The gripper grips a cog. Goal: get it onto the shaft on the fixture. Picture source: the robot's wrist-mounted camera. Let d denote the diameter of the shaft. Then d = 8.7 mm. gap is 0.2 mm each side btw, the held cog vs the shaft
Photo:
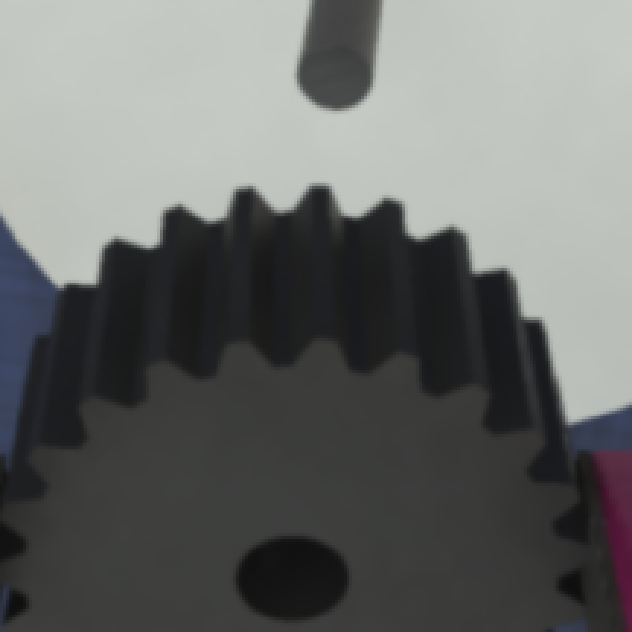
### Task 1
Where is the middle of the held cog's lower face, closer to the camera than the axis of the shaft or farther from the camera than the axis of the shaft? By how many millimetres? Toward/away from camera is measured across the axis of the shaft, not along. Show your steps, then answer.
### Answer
Leading end at (291, 405), shaft at (334, 77)
Gap along the axis ≈ 45.2 mm
Pushed straight on, it lands at (337, 107)
Its miss has a component of 28.9 px farther from the camera
Scale that way ≈ 7.5 px/mm
Offset = 28.9 / 7.5 = 3.9 mm
Answer: 3.9 mm farther
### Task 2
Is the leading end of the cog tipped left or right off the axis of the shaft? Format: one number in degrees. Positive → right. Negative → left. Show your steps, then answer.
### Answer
Leading end at (291, 405)
10 mm back along its center line: (292, 496)
If it were straight, that would be at (278, 495)
The difference has a component of 13.8 px right
At about 12.01 px/mm, that's 13.8 / 12.01 = 1.1 mm
Its rear end leans asin(1.1 / 10) = 6° that way, so its leading end points left
Answer: -6
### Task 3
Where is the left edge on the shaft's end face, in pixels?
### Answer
(296, 71)
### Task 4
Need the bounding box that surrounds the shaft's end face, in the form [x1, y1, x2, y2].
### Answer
[296, 44, 373, 110]
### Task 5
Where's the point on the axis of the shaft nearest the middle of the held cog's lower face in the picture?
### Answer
(287, 370)
